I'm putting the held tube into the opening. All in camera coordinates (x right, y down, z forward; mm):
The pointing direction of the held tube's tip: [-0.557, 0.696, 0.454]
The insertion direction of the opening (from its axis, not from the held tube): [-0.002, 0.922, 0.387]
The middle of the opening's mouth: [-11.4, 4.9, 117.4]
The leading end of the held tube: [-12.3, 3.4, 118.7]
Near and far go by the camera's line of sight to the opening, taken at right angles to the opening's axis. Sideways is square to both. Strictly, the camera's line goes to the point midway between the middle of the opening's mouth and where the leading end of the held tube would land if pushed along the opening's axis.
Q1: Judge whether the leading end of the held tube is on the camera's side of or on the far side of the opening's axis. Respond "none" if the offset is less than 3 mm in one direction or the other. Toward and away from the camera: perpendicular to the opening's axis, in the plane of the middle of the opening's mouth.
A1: none
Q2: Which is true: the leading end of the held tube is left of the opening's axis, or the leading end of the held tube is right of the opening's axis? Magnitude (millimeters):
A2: left, 0.7 mm
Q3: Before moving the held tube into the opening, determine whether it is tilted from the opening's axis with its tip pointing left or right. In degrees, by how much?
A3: left, 32°
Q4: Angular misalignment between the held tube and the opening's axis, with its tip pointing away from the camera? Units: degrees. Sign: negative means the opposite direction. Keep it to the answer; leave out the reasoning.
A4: +14
